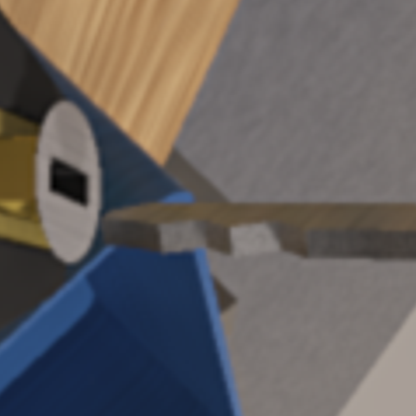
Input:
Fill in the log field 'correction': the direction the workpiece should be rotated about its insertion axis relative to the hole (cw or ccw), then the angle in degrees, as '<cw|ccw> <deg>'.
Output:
cw 26
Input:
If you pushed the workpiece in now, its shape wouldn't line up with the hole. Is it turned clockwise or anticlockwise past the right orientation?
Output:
It's turned anticlockwise past it.
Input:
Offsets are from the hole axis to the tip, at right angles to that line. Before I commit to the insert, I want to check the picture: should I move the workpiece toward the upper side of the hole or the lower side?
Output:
Move it toward the upper side in the picture.
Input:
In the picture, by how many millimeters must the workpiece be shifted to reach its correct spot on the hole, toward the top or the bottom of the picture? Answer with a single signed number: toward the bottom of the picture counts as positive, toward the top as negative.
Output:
-4.0 mm
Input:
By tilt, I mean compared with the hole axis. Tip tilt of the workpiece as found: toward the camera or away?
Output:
As found, the tip is tilted 5° away from the camera.
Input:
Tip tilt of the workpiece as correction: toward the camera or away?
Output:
As correction, the tip should be tilted 5° toward the camera.
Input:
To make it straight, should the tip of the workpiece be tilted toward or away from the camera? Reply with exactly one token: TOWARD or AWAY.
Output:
TOWARD
